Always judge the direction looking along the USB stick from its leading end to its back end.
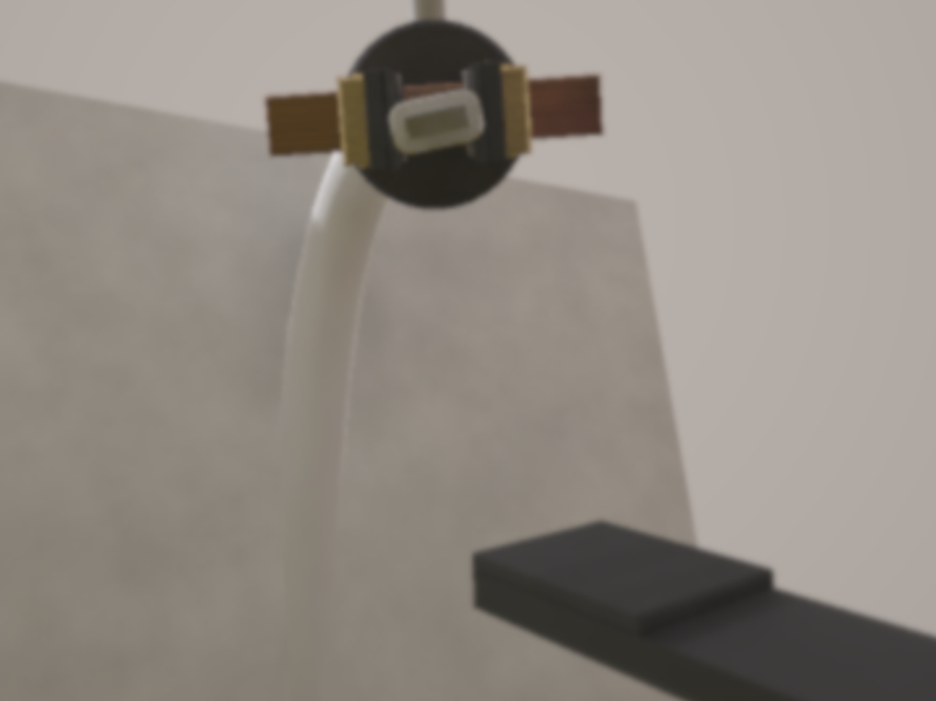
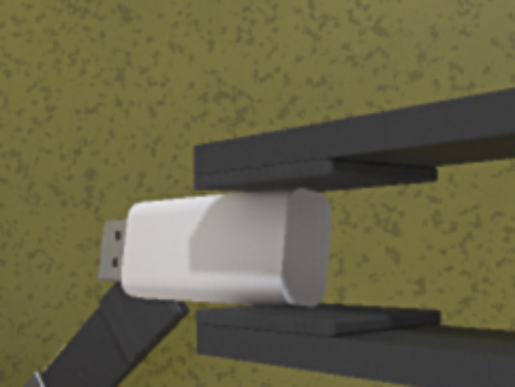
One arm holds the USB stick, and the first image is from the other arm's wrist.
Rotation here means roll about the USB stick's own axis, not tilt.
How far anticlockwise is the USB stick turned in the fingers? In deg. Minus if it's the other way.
8.6
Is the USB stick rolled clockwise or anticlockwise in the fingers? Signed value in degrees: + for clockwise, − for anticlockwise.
-8.6
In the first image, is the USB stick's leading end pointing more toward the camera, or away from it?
toward
